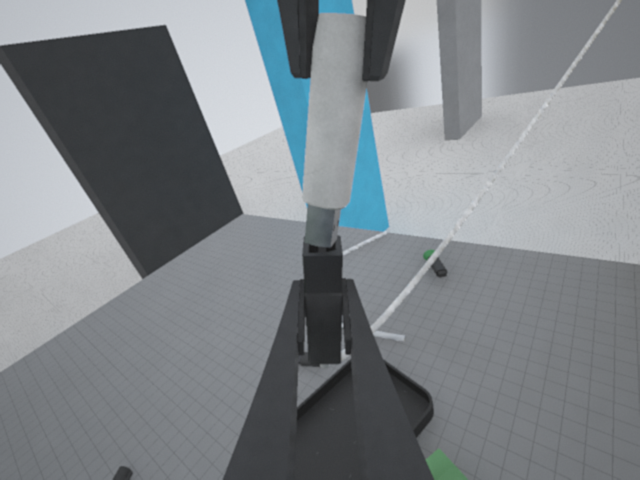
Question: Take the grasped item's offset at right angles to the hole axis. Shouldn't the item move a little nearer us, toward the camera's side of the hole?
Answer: No
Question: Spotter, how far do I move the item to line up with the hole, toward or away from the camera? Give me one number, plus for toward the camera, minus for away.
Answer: -2.1 mm
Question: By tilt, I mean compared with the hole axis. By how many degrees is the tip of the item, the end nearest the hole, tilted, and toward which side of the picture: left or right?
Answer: 7° to the left
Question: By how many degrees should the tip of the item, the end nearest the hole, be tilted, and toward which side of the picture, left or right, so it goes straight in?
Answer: 7° to the right
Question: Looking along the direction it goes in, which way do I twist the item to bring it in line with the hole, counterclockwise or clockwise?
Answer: Twist it 21° counterclockwise.
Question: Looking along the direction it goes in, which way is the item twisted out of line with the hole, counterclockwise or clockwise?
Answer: It's twisted 21° clockwise out of line.
